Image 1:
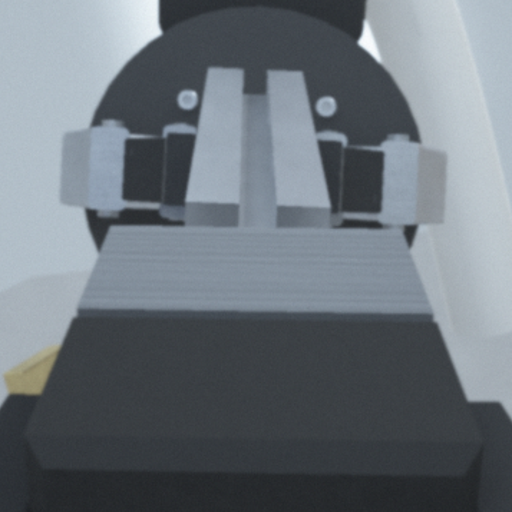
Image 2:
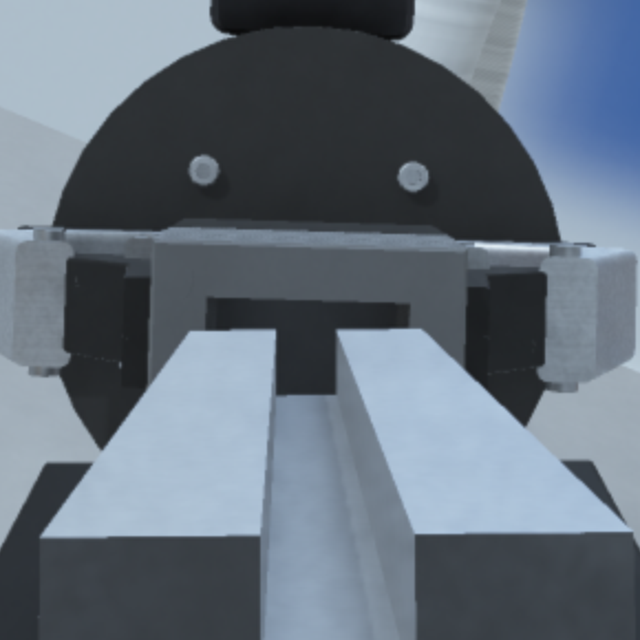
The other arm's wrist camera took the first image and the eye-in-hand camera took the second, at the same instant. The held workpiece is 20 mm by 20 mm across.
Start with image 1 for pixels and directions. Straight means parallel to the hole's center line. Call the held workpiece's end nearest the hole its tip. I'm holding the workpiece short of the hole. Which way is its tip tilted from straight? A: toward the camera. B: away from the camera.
B
